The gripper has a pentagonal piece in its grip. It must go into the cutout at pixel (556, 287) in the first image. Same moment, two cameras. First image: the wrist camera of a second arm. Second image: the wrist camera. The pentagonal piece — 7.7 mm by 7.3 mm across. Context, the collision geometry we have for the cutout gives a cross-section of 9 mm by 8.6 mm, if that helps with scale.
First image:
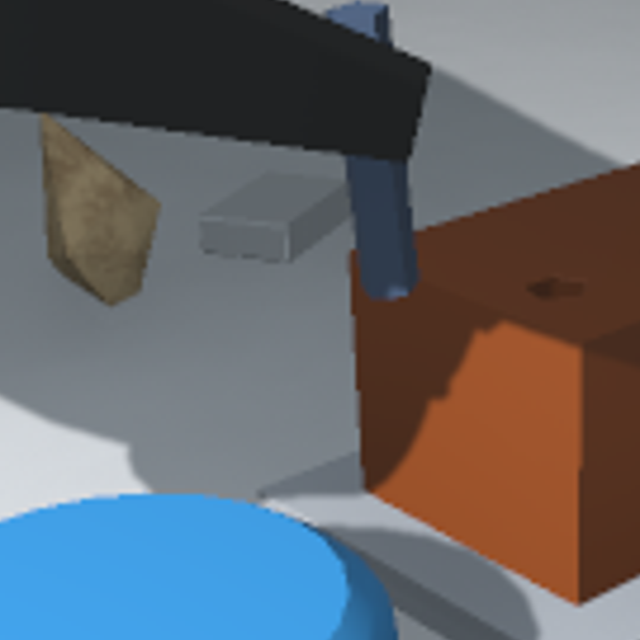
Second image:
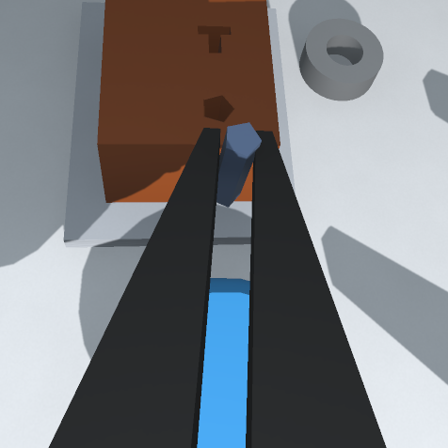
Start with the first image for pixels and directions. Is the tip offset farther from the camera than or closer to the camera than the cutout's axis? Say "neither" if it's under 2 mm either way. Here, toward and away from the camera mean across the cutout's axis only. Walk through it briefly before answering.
The first image: tip at [390, 287], cutout at [556, 287]
The second image: tip at [224, 192], cutout at [217, 107]
Let g be the gap along the axis, d the offset away from the first image's camera, and s the offset to the right in the first image
s ≈ -22.7 mm
In the first image it looks 0.1 mm out along the axis: 0.94 g + 0.35 d + 0.02 s = 0.1
In the second image it looks 5.3 mm across the axis (right is positive): -0.86 d + 0.5 s = 5.3
Solving: g = 7.8 mm, d = -19.4 mm
Final answer: Closer
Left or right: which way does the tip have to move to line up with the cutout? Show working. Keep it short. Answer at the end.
Tip at [390, 287], cutout at [556, 287]
Gap along the axis ≈ 7.9 mm
Pushed straight in, it lands at [392, 343]
Its miss has a component of 164.7 px left
Scale that way ≈ 7.26 px/mm
Offset = 164.7 / 7.26 = 22.7 mm
Final answer: Right
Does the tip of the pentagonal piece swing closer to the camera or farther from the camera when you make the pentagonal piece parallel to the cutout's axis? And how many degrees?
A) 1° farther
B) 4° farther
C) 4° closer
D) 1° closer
C
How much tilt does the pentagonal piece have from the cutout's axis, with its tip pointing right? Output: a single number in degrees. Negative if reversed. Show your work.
Tip at [390, 287]
30 mm back along its center line: [361, 57]
If it were straight, that would be at [378, 52]
The difference has a component of 16.8 px left
At about 8.29 px/mm, that's 16.8 / 8.29 = 2.0 mm
Its rear end leans asin(2.0 / 30) = 4° that way, so its tip points right
Final answer: 4
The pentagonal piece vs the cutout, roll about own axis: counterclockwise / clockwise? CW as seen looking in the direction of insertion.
Clockwise
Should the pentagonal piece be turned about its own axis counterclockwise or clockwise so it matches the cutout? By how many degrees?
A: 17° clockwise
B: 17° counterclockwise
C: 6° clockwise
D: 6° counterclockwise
D
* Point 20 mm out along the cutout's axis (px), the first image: [557, 147]
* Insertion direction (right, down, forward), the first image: [0.04, 0.84, 0.54]
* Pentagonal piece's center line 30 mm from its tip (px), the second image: [239, 148]
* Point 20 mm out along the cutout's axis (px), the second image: [224, 68]
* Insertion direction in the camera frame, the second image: [-0.13, 0.50, 0.86]
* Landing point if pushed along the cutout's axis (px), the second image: [221, 204]
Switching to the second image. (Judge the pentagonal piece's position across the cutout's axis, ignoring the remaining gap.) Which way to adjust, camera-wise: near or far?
Far.
